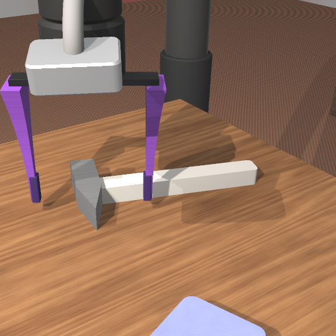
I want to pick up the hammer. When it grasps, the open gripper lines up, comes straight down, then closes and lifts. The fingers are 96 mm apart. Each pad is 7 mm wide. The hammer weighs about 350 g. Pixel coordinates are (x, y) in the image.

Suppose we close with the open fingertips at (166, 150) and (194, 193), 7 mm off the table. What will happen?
It swings in the fingers, since they grip too far from its center of mass.
